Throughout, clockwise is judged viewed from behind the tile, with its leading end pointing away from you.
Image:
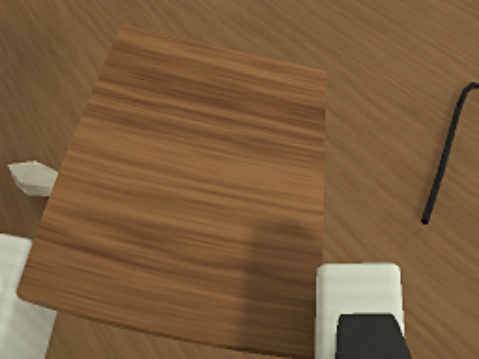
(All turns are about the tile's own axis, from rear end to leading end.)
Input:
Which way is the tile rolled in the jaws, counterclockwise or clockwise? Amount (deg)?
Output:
17 degrees clockwise
